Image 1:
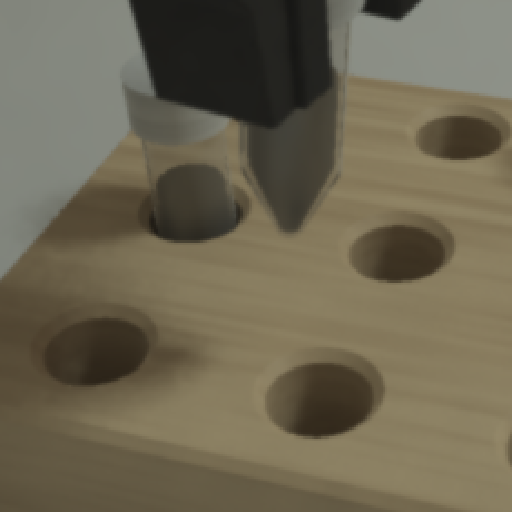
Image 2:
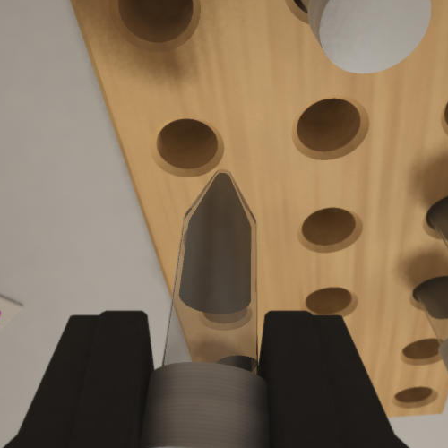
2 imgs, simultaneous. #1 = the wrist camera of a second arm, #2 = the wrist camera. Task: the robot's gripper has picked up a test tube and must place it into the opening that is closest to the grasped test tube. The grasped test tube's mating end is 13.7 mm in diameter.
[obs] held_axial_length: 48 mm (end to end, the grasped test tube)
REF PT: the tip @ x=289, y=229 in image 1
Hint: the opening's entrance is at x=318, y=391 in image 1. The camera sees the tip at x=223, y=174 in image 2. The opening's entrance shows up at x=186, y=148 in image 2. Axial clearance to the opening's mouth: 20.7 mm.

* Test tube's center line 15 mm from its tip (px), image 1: x=291, y=148
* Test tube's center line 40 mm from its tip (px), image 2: x=208, y=392
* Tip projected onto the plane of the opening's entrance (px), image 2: x=220, y=121
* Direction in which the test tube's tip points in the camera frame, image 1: [-0.08, 0.61, 0.79]
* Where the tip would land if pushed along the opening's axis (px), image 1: x=300, y=340

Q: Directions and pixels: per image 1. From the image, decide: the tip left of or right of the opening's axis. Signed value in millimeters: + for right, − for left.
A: -2.0

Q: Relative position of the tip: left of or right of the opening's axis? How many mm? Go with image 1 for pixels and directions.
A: Left, 2.0 mm
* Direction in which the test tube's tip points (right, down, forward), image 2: [0.08, -0.67, 0.73]
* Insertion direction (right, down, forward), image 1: [0.02, 0.72, 0.69]

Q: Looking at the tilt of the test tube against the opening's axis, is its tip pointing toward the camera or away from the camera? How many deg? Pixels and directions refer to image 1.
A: Away, 9 deg

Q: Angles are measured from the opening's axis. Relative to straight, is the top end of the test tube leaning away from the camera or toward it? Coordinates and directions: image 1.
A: It leans 9 degrees toward the camera.
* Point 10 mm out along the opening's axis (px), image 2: x=185, y=172

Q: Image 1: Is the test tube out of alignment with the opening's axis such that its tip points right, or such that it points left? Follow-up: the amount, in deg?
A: Left, 5 deg

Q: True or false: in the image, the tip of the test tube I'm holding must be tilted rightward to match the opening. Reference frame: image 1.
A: True

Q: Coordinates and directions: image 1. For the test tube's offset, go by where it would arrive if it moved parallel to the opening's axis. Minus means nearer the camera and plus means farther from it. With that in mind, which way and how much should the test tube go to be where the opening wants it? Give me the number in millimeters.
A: -11.6 mm

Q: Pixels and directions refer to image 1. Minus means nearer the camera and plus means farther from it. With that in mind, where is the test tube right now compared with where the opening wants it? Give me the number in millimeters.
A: +11.6 mm
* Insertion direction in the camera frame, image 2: [0.00, -0.55, 0.83]
